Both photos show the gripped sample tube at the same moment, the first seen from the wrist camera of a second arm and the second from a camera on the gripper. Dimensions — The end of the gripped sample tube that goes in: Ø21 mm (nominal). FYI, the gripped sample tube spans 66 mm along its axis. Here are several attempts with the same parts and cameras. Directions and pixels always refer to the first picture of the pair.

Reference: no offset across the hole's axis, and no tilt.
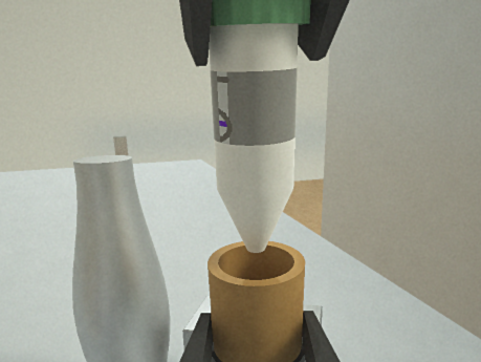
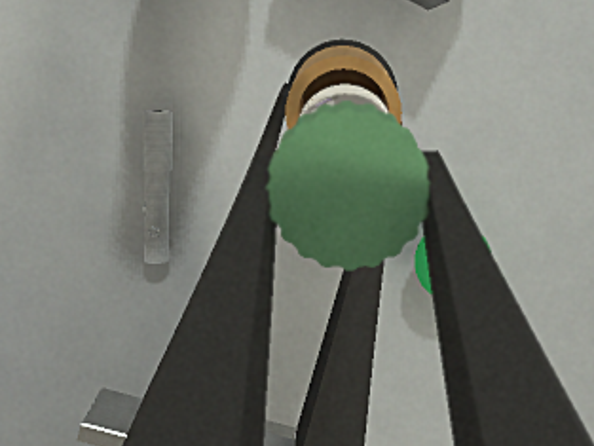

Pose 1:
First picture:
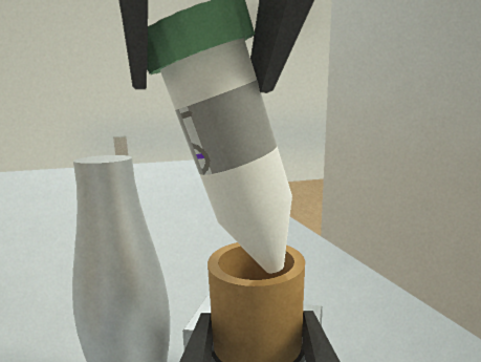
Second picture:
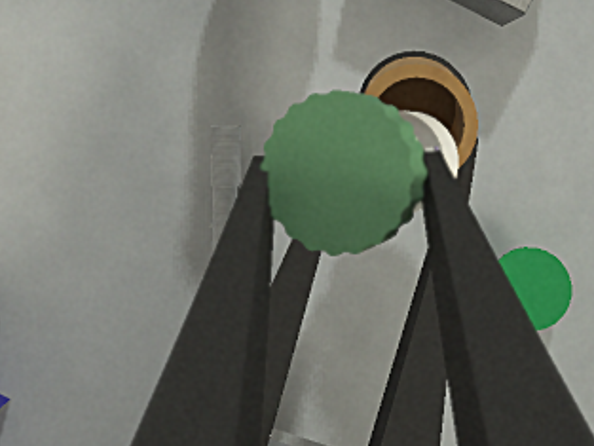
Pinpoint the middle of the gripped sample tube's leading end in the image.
(274, 268)

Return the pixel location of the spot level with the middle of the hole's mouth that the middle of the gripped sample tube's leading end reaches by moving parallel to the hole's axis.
(274, 271)

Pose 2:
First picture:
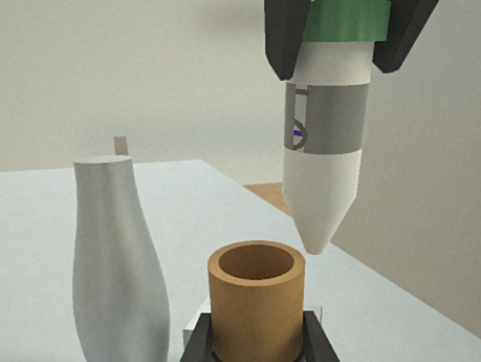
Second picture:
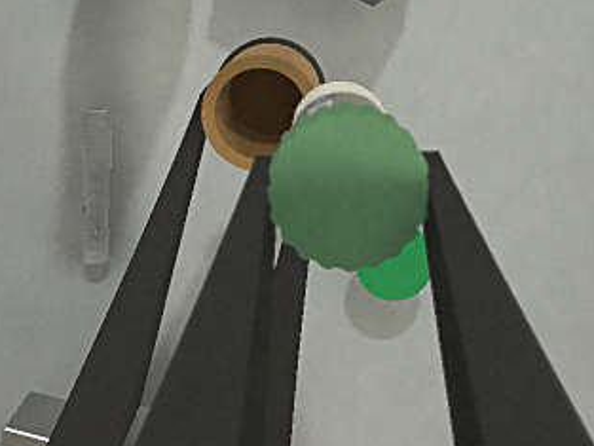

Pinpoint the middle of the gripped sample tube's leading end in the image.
(314, 251)

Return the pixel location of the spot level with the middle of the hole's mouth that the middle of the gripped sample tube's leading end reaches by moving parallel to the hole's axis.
(314, 251)

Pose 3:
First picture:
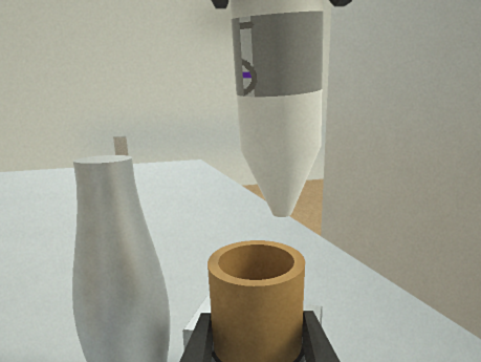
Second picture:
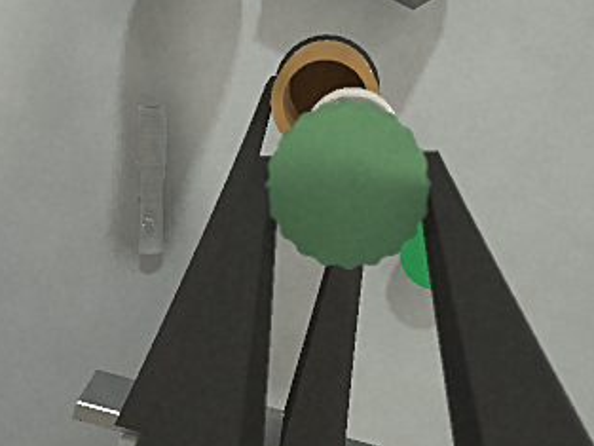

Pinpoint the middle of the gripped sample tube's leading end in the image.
(282, 213)

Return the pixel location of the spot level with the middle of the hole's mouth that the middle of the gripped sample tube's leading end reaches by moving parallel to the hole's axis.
(281, 261)
